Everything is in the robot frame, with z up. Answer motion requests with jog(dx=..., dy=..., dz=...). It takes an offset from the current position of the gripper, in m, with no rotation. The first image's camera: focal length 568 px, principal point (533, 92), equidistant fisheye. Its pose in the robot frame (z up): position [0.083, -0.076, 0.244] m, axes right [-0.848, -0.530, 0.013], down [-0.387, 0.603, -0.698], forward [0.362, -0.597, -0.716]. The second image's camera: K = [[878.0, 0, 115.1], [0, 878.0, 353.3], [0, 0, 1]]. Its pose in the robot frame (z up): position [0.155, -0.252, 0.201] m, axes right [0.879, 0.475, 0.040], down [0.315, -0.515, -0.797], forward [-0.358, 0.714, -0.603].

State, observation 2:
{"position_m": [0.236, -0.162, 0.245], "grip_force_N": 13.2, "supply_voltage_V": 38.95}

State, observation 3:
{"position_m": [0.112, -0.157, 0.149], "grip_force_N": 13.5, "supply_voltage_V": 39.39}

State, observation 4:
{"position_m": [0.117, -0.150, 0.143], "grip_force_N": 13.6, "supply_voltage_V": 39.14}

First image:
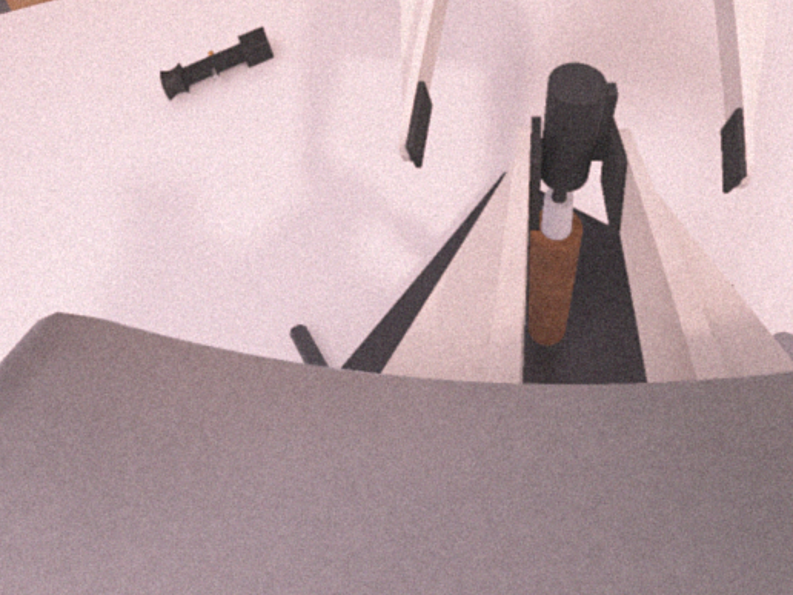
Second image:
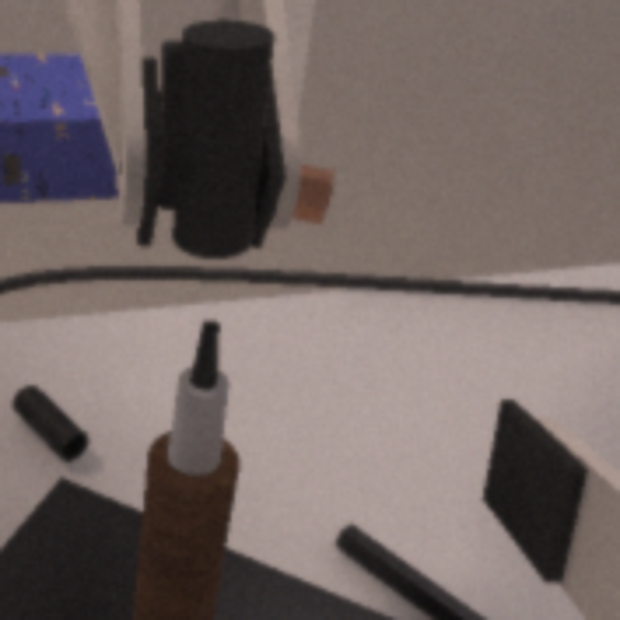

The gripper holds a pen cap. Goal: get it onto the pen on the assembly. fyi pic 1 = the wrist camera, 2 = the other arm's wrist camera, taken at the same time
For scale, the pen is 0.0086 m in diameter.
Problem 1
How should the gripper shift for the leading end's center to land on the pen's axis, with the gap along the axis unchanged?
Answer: jog(dx=0.004, dy=-0.006, dz=0.000)

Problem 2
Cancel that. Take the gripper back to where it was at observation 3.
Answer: jog(dx=-0.005, dy=-0.007, dz=0.006)

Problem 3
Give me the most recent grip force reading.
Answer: 13.6 N

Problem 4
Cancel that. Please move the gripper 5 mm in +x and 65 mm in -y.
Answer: jog(dx=0.005, dy=-0.065, dz=0.000)
